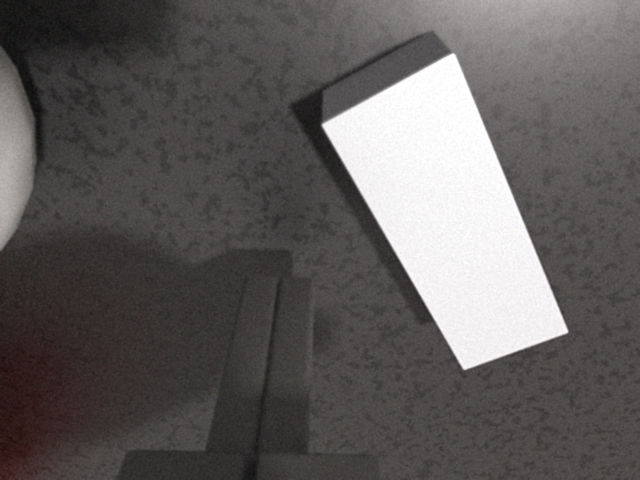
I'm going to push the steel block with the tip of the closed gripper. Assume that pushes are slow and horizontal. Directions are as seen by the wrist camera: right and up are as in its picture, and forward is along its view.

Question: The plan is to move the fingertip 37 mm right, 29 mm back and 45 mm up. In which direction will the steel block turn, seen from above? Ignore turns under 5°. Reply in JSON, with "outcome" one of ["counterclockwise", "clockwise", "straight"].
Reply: {"outcome": "clockwise"}
